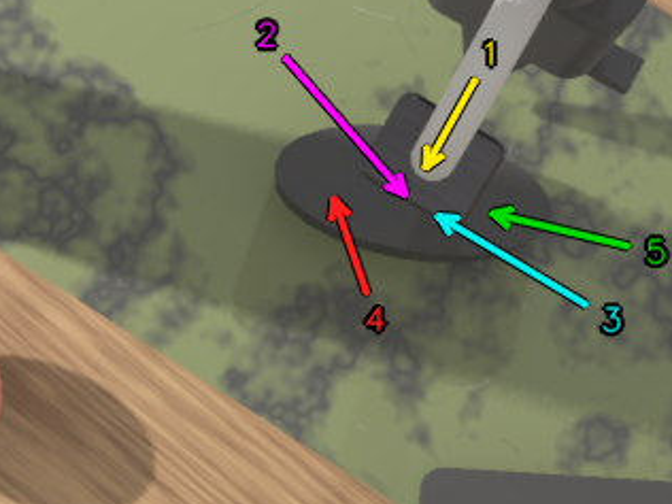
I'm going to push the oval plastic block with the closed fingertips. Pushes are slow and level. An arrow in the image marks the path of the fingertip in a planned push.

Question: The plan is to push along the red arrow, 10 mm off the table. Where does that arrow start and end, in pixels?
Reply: From [366, 292] to [334, 199]

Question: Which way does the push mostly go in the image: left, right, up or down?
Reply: up

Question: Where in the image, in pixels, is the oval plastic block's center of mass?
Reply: [409, 195]

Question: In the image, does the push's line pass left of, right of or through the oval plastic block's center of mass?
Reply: Left of it

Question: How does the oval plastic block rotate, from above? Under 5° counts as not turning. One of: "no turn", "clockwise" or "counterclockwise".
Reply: clockwise
